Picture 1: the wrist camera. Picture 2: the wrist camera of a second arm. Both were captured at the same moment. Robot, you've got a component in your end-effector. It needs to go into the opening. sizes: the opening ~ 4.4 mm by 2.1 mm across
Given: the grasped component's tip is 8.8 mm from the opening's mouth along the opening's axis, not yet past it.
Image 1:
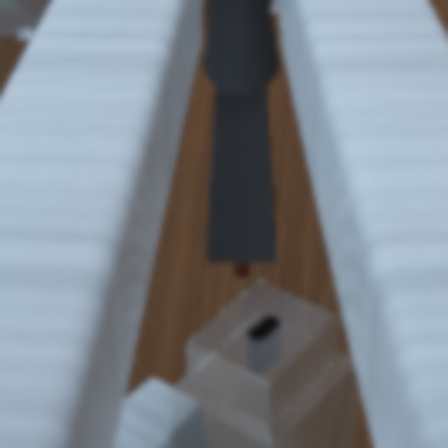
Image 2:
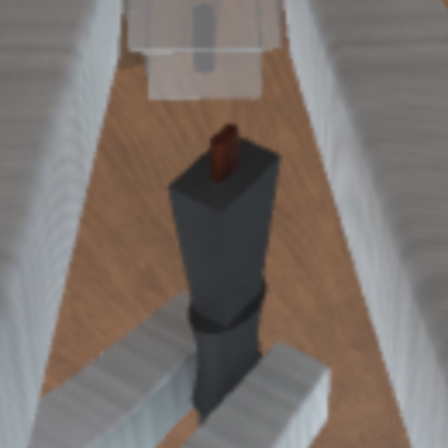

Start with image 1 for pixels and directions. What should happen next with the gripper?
Roll the component 37 deg clockwise, as seen from its tail end. Move the component 2.1 mm to the right. Then slide it straight in.
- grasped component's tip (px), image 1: (242, 266)
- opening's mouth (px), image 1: (264, 328)
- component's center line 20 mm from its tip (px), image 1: (241, 106)
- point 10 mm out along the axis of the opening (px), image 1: (262, 258)
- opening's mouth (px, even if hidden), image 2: (204, 59)
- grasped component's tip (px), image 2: (224, 134)
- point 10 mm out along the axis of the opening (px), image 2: (206, 136)
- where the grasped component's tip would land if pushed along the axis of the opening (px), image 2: (222, 66)
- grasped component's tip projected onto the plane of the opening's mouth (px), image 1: (243, 327)
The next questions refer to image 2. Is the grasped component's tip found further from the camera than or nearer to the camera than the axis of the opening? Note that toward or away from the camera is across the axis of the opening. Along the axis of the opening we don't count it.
nearer
